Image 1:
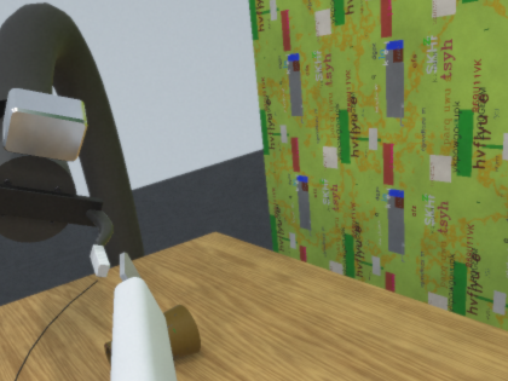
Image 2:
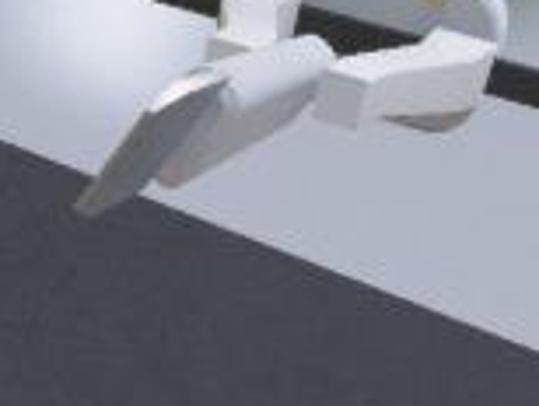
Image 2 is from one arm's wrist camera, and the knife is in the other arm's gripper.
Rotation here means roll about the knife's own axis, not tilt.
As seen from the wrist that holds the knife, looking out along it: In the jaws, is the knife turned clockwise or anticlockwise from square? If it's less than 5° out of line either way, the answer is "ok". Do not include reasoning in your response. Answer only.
anticlockwise
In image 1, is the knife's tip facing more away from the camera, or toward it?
away
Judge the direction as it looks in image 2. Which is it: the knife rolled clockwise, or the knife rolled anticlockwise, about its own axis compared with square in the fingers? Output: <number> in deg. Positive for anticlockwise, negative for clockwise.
-28.1
